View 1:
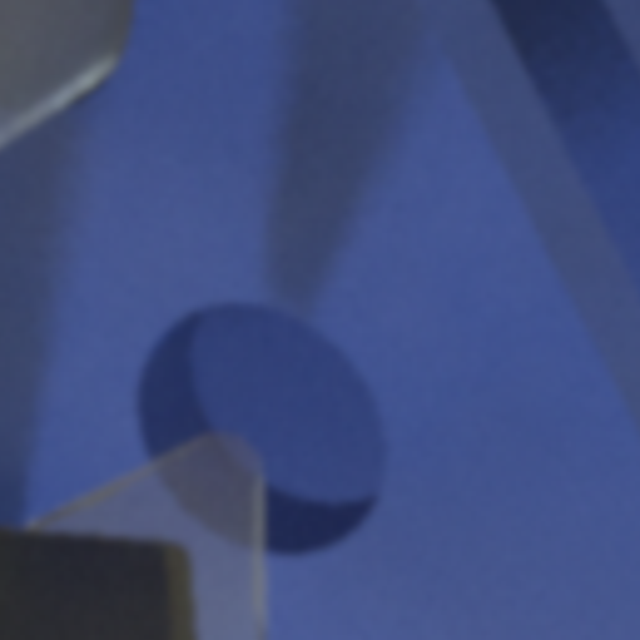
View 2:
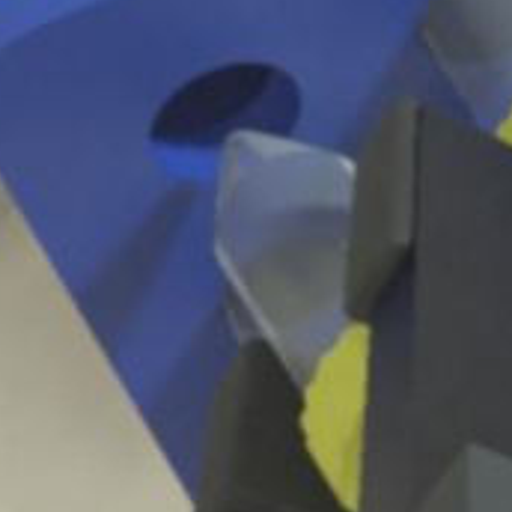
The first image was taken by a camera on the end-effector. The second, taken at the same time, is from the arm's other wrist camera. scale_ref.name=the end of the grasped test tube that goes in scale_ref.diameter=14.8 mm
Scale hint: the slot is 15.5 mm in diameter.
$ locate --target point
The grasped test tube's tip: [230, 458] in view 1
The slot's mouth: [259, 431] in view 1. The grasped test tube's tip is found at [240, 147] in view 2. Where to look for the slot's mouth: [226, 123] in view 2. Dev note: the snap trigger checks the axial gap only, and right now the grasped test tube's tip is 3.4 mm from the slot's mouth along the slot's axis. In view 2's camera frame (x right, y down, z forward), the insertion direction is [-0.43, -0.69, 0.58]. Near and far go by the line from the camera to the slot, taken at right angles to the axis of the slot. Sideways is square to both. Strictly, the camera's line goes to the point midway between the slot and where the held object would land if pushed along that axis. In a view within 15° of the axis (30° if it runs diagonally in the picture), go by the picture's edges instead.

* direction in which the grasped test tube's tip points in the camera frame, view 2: [-0.45, -0.51, 0.73]
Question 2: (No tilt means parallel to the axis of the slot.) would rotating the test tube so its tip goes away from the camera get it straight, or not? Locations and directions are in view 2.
no
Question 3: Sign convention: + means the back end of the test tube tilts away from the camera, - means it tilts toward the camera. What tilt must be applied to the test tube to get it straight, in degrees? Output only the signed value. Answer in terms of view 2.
+13
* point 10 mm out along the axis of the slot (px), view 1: [178, 508]
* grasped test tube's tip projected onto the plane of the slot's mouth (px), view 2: [227, 122]
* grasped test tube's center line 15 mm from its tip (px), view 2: [300, 231]
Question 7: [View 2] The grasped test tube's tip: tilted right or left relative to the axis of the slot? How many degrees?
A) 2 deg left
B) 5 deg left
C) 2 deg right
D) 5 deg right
B
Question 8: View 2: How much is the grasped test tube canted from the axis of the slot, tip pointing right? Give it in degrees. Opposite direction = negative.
-5
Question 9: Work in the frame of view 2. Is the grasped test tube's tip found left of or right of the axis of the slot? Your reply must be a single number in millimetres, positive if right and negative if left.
+0.1
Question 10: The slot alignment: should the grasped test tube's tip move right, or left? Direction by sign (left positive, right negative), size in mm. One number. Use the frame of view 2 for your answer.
+0.1
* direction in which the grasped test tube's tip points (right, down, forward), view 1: [0.41, -0.66, 0.63]
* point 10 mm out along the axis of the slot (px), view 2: [263, 196]
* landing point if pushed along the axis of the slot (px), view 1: [257, 432]
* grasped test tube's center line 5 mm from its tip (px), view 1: [195, 515]
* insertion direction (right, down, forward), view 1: [0.48, -0.46, 0.74]
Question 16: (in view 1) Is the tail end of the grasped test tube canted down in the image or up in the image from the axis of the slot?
down
